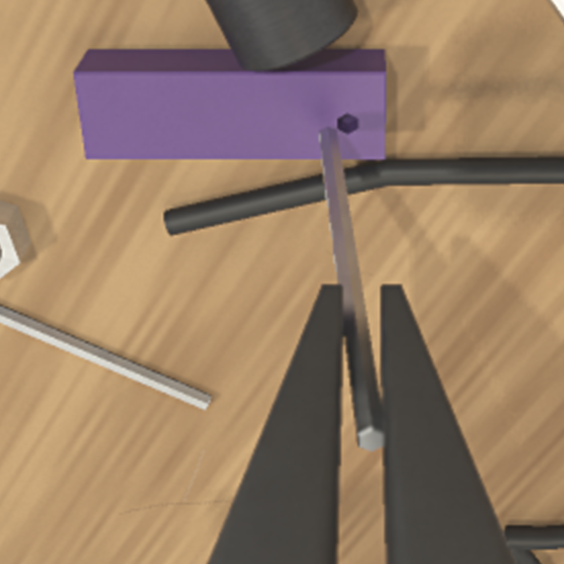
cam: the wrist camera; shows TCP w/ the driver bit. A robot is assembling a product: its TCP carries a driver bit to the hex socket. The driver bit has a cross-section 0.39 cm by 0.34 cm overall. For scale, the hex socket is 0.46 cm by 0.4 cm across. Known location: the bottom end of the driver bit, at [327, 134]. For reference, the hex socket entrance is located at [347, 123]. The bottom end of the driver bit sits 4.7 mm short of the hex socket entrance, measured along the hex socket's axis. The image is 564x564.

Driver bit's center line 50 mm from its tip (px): [350, 288]
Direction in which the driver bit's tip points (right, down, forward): [-0.09, -0.46, 0.88]
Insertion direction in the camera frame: [0.00, -0.46, 0.89]
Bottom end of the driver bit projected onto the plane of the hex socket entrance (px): [328, 123]
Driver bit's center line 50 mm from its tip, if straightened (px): [317, 289]
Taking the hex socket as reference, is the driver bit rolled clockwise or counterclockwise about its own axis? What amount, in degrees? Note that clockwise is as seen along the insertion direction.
0°
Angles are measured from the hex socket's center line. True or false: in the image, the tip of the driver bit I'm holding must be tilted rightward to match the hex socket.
True
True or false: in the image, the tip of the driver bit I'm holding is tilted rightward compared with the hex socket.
False
